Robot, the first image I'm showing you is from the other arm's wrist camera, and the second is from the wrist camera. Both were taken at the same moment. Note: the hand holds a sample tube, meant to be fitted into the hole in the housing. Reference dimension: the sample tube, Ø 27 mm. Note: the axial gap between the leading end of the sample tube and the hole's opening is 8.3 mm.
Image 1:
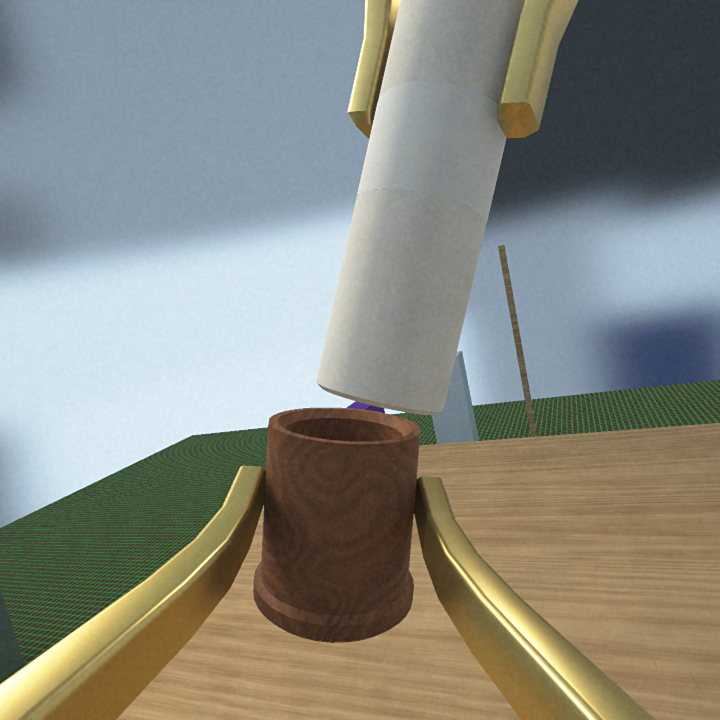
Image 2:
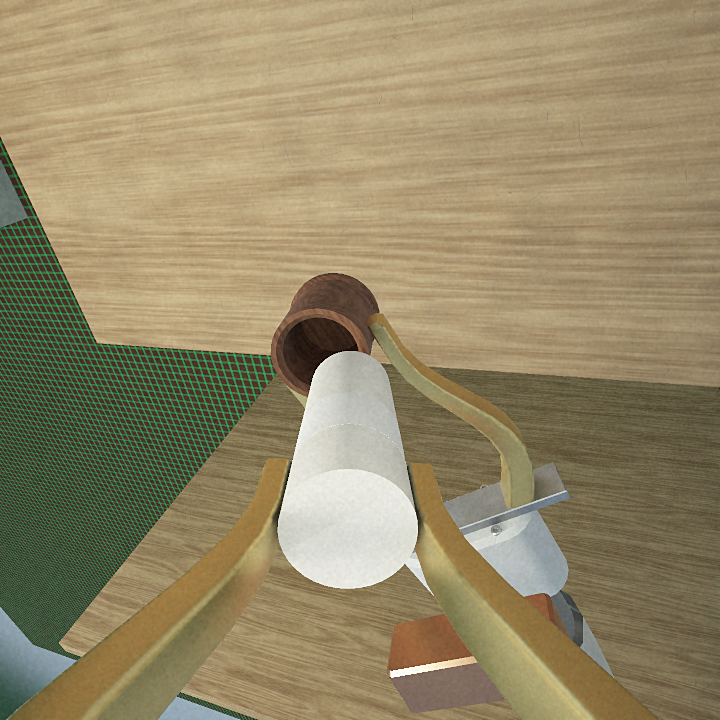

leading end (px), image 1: (378, 399)
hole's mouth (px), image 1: (345, 423)
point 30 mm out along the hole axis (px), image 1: (353, 294)
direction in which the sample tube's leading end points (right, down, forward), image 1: [-0.22, 0.98, 0.03]
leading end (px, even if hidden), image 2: (350, 387)
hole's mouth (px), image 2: (319, 356)
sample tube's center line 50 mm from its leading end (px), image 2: (349, 458)
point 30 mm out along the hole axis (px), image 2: (303, 397)
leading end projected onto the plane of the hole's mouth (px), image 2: (353, 376)
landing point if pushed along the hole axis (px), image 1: (375, 438)
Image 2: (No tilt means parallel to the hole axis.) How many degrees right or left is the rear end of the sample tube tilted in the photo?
3° right.
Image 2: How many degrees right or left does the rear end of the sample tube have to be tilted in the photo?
3° left.
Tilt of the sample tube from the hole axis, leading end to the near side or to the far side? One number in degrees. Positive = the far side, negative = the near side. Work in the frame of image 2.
9
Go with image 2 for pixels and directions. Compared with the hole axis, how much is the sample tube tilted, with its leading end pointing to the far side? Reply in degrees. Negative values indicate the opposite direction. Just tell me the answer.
9
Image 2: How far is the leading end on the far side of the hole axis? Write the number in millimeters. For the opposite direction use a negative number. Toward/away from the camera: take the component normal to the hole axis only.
4
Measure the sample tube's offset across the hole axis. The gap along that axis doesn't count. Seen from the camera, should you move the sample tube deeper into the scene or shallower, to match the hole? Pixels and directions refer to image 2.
Shallower
